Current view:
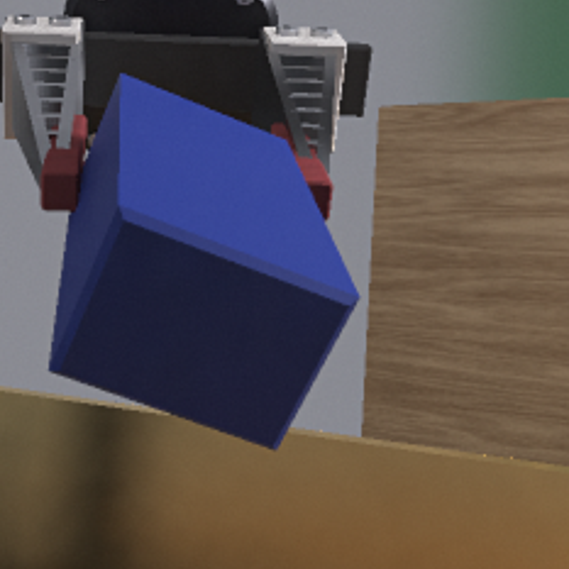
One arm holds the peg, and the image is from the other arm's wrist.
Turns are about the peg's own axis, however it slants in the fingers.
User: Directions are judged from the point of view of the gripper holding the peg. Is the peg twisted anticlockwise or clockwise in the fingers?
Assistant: Anticlockwise

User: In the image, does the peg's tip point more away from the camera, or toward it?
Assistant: Toward
